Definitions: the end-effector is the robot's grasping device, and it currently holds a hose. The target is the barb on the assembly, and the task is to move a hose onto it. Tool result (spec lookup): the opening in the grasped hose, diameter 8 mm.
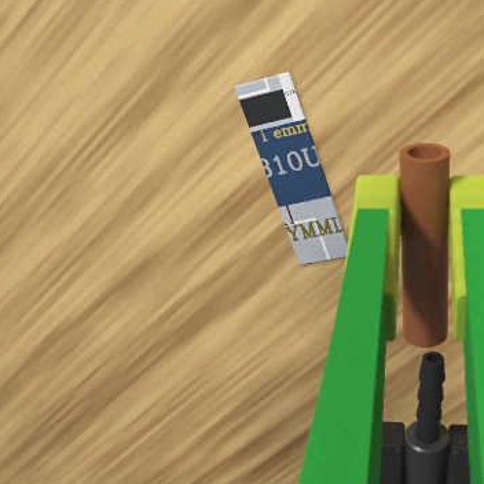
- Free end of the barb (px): [433, 358]
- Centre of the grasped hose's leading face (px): [425, 334]
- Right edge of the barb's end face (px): [444, 359]
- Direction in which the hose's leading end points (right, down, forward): [0.00, 0.89, 0.45]
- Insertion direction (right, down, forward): [-0.05, 0.88, 0.47]
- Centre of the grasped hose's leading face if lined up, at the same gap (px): [435, 327]
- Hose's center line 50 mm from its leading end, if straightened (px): [437, 160]
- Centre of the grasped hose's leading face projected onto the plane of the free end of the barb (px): [423, 365]

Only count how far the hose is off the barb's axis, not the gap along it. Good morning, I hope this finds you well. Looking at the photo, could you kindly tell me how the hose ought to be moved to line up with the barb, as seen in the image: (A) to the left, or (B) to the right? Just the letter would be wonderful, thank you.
B

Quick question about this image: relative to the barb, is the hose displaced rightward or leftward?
It's displaced leftward.

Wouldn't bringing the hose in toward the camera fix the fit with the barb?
No

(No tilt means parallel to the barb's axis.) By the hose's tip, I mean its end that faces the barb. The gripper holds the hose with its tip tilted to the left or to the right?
The tip is tilted to the right.

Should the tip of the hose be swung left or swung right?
It should be swung left.

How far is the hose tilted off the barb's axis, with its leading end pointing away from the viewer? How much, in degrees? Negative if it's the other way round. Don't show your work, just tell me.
-1
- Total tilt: 4°
